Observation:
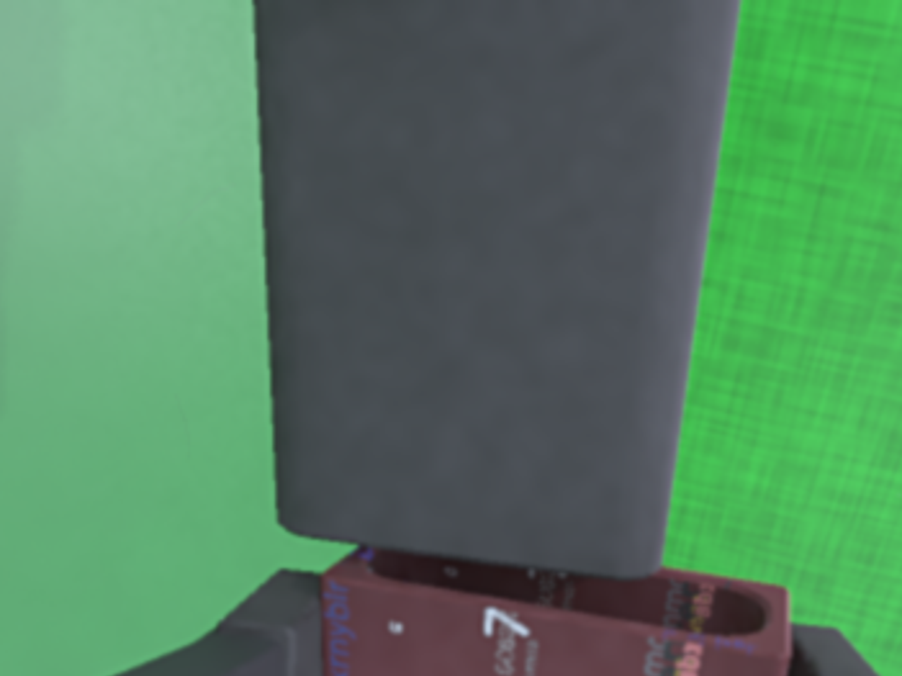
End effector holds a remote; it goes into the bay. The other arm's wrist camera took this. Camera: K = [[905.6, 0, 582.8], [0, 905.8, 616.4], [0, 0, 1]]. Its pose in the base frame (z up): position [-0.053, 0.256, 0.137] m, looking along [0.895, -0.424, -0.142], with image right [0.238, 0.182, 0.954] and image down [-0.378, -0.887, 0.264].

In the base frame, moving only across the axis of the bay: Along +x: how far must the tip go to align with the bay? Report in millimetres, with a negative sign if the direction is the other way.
-0.7
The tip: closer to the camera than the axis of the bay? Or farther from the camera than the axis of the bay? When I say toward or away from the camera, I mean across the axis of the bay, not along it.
farther
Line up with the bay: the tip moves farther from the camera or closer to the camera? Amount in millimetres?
closer, 3.9 mm
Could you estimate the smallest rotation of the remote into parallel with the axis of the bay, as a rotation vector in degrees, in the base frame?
[0, 0, 0]
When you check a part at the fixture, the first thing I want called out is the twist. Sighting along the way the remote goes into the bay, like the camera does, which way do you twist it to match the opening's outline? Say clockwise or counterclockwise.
clockwise
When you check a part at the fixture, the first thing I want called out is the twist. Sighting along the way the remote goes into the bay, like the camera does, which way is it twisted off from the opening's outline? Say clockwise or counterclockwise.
counterclockwise
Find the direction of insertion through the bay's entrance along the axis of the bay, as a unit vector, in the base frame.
[0.00, -1.00, 0.09]
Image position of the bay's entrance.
[564, 580]
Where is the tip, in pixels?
[470, 540]
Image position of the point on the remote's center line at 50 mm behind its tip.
[494, 33]
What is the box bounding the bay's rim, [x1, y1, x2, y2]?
[366, 536, 766, 633]
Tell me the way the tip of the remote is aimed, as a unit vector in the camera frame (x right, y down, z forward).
[-0.10, 0.91, 0.41]
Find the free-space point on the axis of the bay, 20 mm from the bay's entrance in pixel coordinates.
[581, 403]
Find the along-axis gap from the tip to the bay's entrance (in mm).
2.5 mm
